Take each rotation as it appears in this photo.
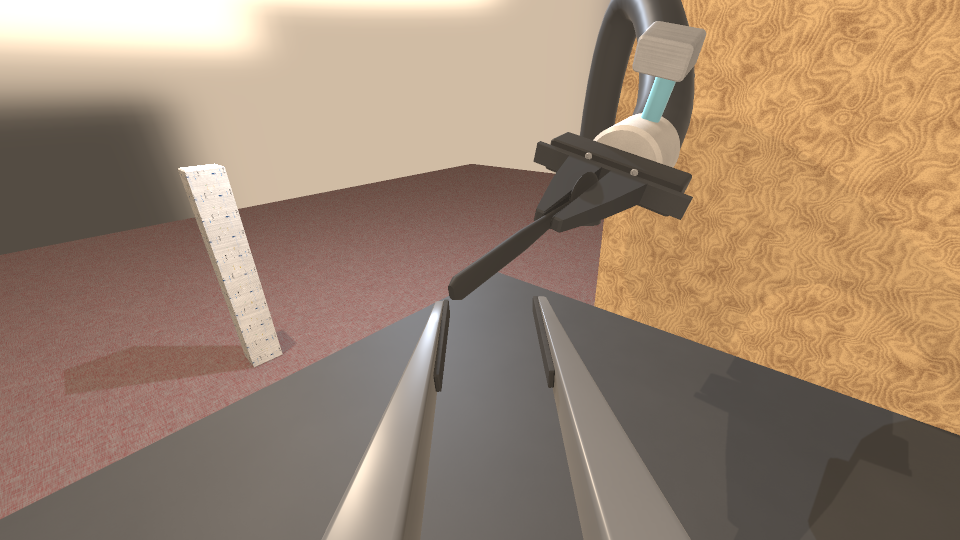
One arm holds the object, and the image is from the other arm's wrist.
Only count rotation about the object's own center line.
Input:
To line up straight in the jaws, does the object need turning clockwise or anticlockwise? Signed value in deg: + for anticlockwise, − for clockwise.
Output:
-16
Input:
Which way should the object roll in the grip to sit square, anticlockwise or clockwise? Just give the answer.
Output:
clockwise
